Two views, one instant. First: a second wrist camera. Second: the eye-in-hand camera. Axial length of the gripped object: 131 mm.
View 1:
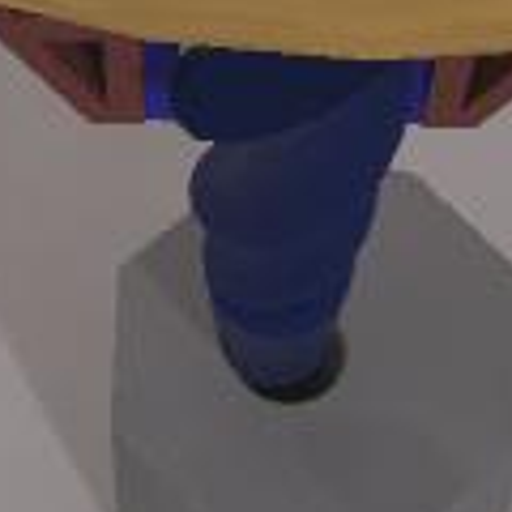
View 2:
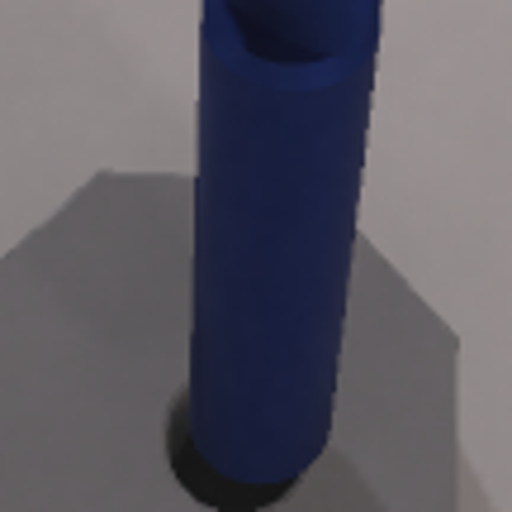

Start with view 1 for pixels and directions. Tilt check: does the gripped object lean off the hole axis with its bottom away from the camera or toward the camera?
Away
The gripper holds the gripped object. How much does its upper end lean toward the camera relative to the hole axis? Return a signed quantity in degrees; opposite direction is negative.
21.8
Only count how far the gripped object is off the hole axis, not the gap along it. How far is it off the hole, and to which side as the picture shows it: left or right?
1.9 mm to the left
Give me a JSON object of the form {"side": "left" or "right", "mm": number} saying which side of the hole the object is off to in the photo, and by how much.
{"side": "left", "mm": 1.9}
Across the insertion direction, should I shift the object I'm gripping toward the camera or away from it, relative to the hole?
I should shift it away from the camera.
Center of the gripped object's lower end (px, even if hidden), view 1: (273, 331)
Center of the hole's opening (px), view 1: (289, 349)
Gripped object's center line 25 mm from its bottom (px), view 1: (275, 306)
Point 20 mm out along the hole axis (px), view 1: (298, 261)
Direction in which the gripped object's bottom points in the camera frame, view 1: [0.02, -0.05, 1.00]
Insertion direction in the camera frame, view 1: [-0.01, 0.33, 0.95]
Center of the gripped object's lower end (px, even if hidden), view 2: (259, 424)
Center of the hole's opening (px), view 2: (237, 438)
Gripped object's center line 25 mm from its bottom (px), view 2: (271, 271)
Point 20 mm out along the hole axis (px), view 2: (235, 413)
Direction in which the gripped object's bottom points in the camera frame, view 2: [-0.05, 0.65, 0.76]
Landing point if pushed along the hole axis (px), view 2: (259, 431)
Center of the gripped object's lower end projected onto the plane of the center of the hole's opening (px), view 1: (271, 354)
